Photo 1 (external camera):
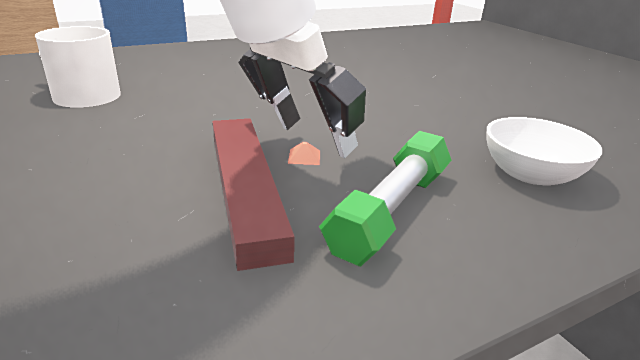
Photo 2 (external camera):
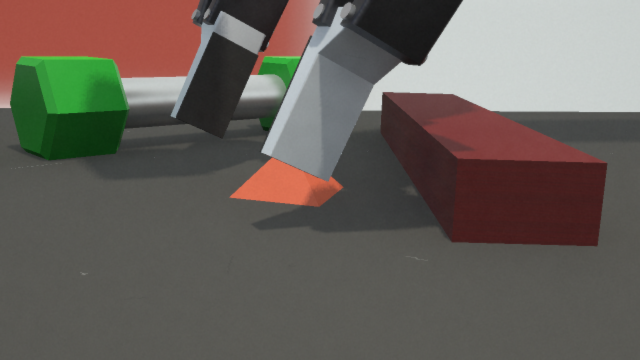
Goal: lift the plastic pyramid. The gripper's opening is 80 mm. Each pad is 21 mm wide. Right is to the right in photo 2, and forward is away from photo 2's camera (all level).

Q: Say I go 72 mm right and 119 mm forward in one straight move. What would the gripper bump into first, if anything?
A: The bar
